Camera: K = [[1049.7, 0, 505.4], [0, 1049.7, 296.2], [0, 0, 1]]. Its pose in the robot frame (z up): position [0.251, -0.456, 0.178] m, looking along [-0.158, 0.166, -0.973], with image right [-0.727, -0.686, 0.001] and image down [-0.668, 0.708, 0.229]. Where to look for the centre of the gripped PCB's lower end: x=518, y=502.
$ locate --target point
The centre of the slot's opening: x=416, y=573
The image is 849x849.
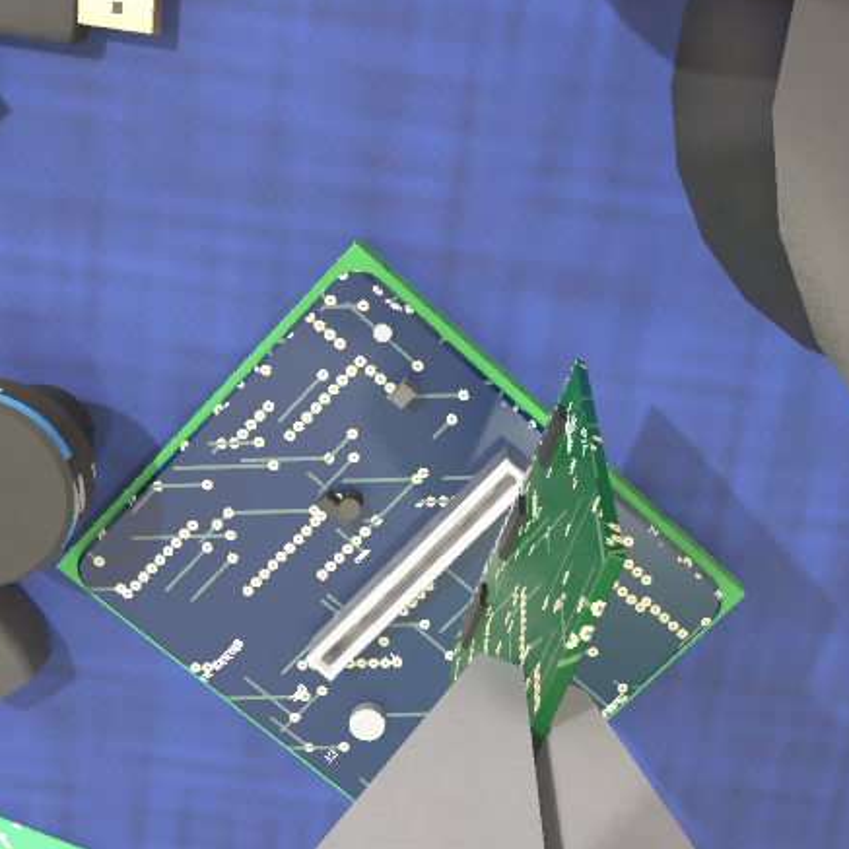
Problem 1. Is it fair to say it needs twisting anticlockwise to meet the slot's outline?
No
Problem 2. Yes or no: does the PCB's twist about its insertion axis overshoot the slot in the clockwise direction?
No
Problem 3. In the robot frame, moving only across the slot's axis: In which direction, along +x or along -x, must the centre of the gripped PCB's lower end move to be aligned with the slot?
-x
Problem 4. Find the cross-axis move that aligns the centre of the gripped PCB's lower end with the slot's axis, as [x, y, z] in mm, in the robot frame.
[-2.5, 27.5, 0.0]
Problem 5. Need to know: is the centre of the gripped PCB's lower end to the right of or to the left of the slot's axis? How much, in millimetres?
15.1 mm right
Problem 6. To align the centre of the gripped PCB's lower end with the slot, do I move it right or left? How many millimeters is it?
15.1 mm left
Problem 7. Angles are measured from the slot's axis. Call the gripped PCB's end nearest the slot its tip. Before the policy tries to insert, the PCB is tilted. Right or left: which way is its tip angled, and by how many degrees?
Right, 2 degrees
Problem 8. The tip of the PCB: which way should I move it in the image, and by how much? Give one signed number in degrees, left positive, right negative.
2°
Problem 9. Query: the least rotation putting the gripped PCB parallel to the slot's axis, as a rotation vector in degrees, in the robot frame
[-1, -2, 0]
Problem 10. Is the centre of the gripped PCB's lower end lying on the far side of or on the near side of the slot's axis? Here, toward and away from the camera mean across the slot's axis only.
Near side
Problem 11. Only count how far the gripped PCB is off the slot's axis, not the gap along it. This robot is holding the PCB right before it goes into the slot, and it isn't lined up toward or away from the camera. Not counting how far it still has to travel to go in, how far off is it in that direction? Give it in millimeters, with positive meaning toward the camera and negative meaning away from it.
+23.1 mm
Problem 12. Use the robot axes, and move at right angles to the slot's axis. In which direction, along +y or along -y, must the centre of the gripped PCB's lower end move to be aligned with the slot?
+y
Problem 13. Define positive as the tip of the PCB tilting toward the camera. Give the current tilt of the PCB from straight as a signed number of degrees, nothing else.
-2
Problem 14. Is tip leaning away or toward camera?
away
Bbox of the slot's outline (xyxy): [319, 474, 518, 669]
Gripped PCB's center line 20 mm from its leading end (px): x=516, y=561
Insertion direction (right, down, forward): [0.00, -0.23, 0.97]
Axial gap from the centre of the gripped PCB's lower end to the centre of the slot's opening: 19.0 mm
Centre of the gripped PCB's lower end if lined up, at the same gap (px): x=406, y=634
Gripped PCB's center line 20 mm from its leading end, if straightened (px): x=520, y=567
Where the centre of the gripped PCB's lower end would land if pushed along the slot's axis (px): x=516, y=454
